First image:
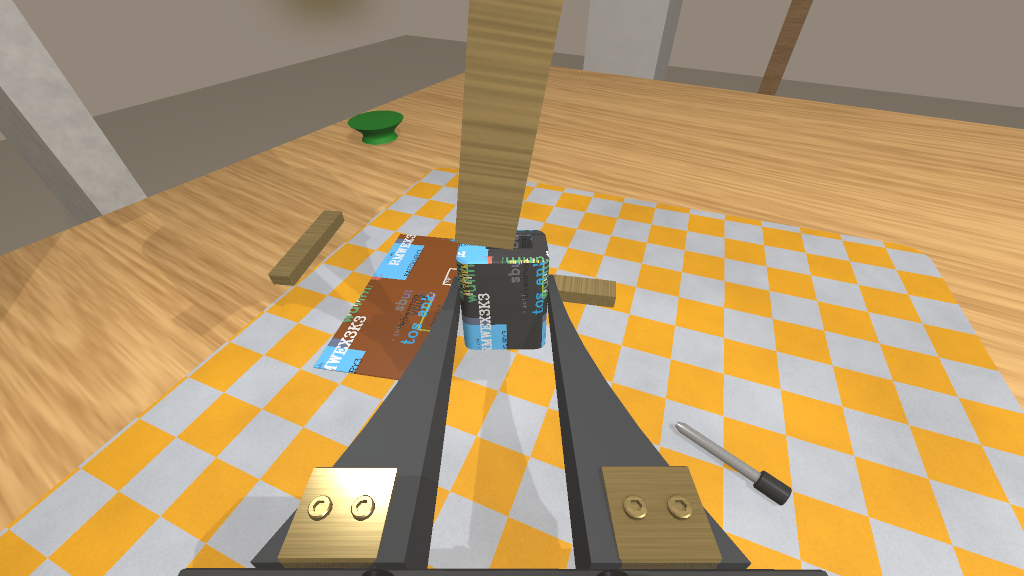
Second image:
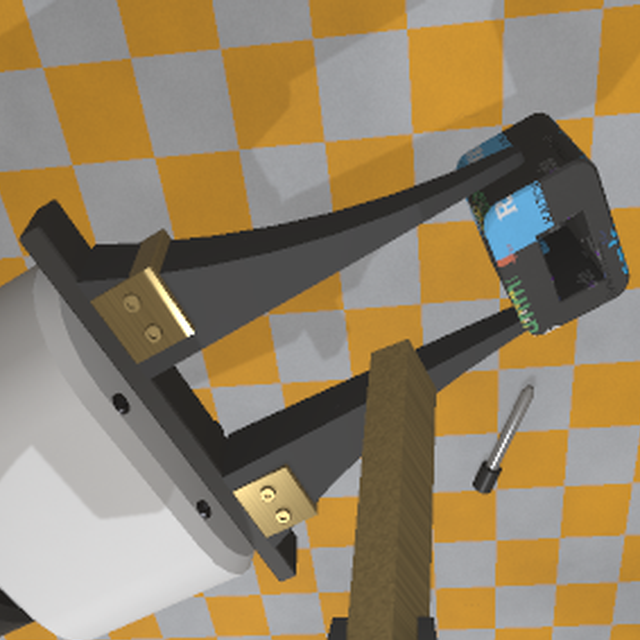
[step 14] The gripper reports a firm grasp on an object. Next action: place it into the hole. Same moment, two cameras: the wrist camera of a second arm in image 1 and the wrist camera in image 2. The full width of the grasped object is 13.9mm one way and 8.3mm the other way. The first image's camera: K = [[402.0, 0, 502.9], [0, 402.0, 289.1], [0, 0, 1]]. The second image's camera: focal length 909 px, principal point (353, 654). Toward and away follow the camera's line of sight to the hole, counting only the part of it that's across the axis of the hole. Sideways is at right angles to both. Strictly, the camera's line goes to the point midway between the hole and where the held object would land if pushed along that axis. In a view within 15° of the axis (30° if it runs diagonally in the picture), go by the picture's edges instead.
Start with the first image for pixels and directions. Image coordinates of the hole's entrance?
(509, 241)

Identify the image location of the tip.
(484, 235)

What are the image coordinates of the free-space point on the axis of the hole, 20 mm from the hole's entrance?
(508, 187)

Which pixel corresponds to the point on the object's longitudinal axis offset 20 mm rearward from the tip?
(494, 162)

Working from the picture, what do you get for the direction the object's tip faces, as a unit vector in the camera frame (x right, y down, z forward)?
[-0.13, 0.67, 0.73]

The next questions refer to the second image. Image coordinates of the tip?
(404, 370)

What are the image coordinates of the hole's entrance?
(572, 258)

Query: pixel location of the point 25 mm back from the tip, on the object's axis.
(399, 459)

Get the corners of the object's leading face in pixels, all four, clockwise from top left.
(371, 351), (408, 337), (436, 387), (400, 400)

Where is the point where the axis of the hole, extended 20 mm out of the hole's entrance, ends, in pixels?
(597, 294)

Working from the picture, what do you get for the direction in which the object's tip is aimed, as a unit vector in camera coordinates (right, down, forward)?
[0.07, -0.84, 0.53]

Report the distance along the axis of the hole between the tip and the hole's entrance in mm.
22 mm

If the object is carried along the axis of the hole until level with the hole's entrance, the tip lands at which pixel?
(393, 325)

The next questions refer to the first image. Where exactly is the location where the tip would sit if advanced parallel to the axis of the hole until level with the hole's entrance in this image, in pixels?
(488, 307)

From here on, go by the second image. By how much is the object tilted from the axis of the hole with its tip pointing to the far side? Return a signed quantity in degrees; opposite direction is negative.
-9

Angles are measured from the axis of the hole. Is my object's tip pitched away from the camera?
No.

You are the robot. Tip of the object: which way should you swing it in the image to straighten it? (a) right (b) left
b

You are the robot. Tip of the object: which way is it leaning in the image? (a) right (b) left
a

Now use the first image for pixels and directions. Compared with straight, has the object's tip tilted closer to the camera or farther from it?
Farther from the camera.

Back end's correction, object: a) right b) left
b

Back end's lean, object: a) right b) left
a
